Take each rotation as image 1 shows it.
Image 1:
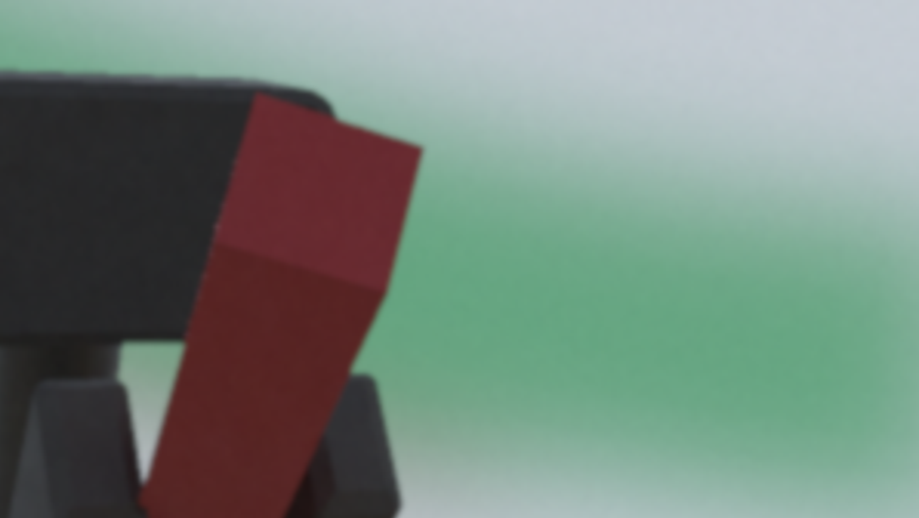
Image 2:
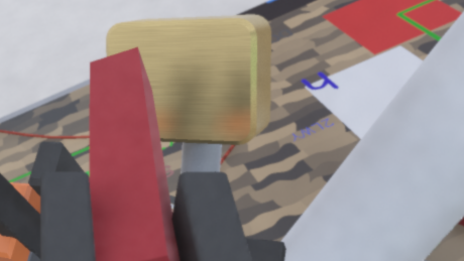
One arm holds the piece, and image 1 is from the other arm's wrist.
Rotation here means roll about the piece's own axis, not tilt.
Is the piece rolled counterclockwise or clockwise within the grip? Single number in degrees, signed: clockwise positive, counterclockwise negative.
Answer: 20.8

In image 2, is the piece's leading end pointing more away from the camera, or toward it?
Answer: away
